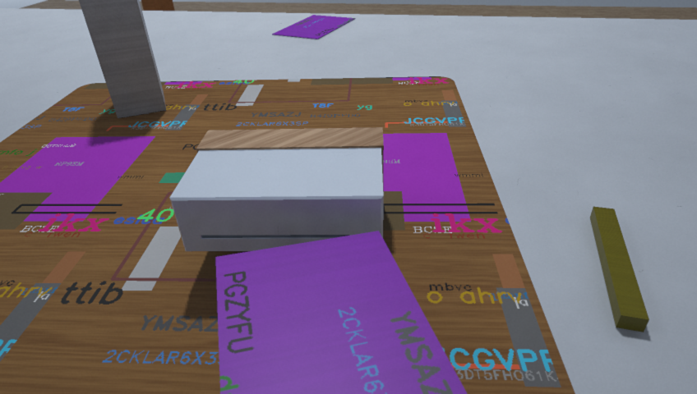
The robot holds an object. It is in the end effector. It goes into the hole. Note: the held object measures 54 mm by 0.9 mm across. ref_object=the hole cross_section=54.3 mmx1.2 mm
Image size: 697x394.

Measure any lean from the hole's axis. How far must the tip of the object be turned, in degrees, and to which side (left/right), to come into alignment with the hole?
15.6 degrees, right

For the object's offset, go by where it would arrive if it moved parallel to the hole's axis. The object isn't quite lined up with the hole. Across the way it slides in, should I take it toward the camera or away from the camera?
away

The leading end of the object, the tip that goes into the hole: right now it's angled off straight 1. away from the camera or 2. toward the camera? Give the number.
1

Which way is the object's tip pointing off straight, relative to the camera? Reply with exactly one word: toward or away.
away

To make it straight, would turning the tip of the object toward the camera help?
Yes

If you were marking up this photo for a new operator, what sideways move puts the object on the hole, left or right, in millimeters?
Left, 9.2 mm

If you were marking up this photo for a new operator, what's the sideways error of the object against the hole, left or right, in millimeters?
Right, 9.2 mm

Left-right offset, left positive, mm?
-9.2 mm

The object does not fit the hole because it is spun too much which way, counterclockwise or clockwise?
clockwise

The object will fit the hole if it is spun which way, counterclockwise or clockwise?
counterclockwise

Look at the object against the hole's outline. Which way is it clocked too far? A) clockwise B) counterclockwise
A
